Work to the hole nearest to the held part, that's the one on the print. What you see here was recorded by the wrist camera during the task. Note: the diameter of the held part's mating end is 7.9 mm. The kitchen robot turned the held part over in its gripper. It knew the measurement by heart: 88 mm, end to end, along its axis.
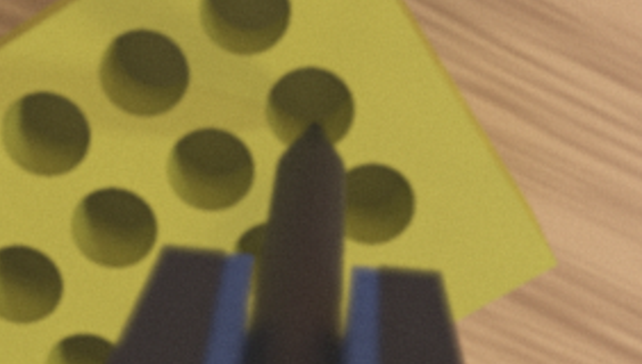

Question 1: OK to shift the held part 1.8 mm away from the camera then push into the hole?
No. That move goes the wrong way. Move the held part 1.8 mm toward the camera. Then slide it straight in.
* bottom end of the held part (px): (315, 128)
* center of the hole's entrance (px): (310, 110)
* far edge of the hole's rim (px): (310, 152)
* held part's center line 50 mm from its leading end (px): (298, 302)
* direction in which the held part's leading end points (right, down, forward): [0.02, -0.34, 0.94]
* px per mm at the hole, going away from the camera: 7.3
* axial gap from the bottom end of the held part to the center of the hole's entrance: 2.3 mm
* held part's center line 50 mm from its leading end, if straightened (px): (316, 286)
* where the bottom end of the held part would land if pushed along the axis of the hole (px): (315, 123)
